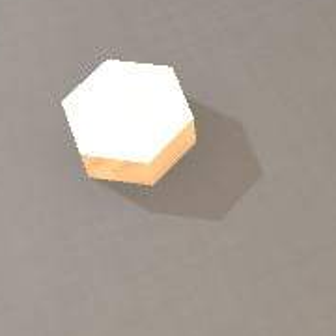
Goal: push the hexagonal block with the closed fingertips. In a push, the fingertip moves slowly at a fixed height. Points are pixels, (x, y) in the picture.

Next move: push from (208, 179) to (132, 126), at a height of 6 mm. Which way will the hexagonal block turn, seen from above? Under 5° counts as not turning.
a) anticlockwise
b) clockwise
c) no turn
c
